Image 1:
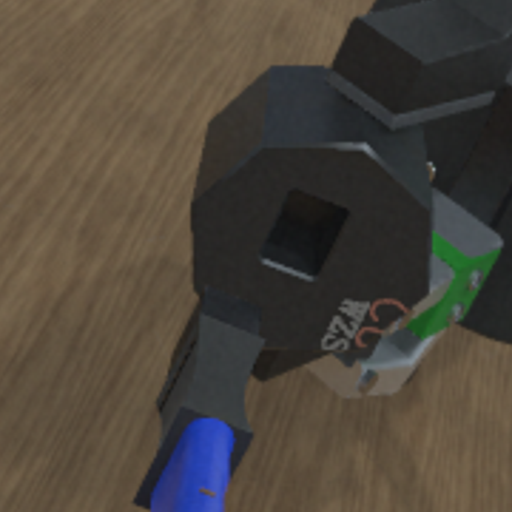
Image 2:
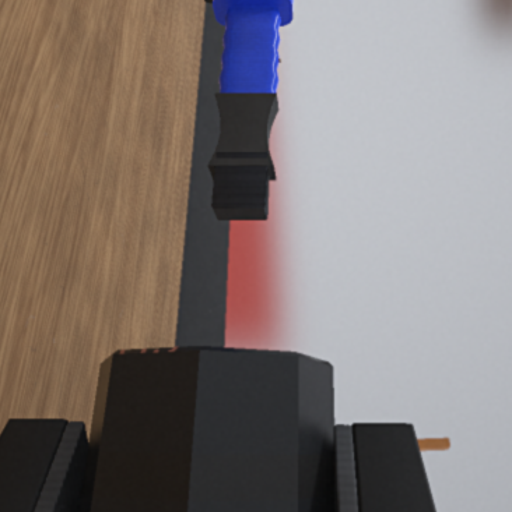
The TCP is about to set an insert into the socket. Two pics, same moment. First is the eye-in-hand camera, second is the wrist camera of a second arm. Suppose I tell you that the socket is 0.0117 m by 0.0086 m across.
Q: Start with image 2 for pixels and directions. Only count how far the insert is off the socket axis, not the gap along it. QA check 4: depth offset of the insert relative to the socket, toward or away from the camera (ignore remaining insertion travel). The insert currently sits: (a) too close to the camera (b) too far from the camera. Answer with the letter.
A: b
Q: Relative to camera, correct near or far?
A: Near
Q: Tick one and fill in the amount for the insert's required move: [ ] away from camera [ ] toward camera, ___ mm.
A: Toward camera, 10.1 mm
